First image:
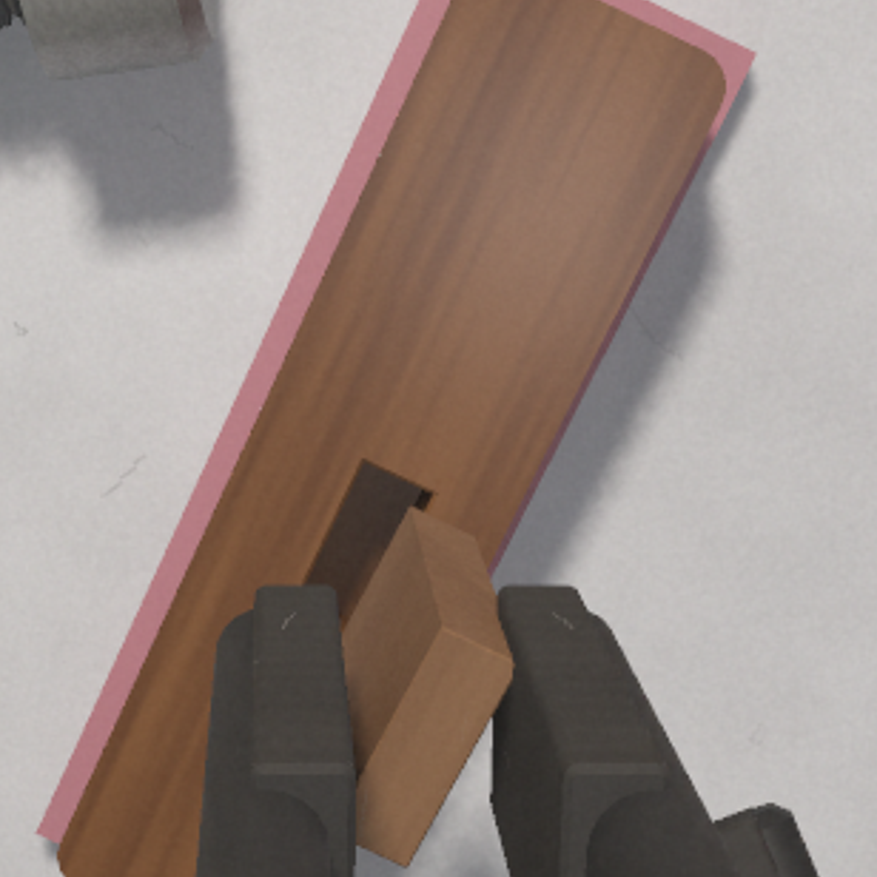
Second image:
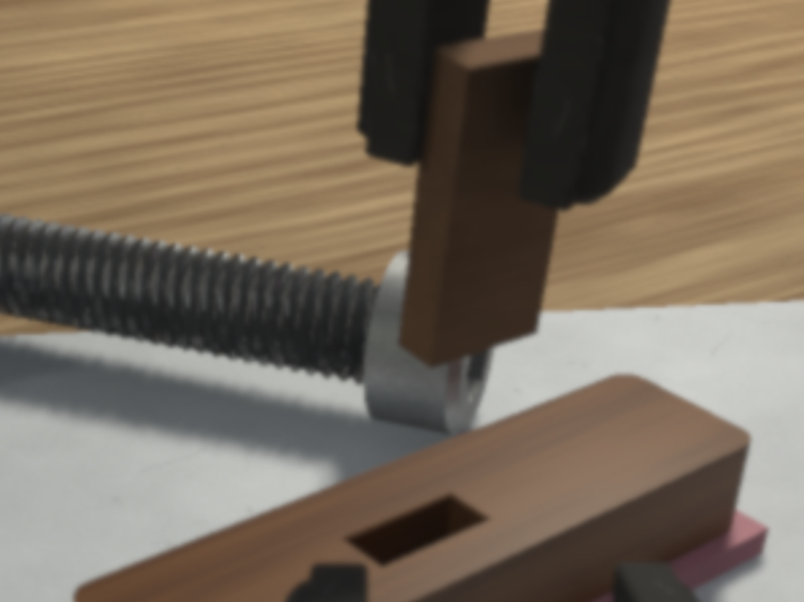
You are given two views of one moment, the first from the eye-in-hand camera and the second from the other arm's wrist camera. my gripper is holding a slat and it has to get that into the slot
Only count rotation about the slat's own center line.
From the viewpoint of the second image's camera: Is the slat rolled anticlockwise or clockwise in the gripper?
Clockwise
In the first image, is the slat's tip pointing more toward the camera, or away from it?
Away
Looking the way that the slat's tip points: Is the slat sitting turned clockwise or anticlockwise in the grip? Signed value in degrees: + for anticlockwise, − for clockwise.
-26
